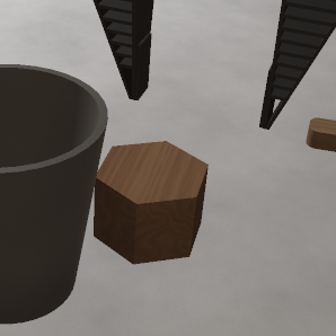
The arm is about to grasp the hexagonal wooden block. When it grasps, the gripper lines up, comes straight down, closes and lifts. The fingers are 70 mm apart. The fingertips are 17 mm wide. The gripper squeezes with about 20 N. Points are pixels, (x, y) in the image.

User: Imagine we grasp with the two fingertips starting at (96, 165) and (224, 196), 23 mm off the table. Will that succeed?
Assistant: Yes
